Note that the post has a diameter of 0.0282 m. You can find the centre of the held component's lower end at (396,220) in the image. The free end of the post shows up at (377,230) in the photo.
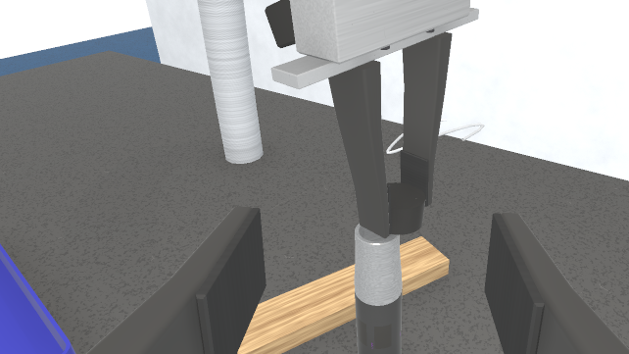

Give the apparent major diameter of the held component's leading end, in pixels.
52 px

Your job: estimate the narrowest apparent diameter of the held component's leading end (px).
28 px

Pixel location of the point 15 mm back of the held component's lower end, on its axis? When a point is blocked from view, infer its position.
(398,199)

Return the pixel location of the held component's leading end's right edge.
(422,221)

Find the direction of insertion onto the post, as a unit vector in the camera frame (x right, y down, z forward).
[0.01, 0.87, 0.49]

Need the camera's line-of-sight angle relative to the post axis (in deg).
53°

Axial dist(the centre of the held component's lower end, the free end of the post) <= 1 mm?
No

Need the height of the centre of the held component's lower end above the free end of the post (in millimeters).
7.5 mm

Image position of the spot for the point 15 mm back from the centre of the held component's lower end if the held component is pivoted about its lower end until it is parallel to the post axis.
(396,199)

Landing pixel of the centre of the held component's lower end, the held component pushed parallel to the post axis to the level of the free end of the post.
(396,230)

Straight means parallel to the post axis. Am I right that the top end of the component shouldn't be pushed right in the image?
Yes

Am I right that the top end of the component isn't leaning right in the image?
No

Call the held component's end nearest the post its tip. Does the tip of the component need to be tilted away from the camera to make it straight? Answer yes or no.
yes

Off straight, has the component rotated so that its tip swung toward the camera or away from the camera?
Toward the camera
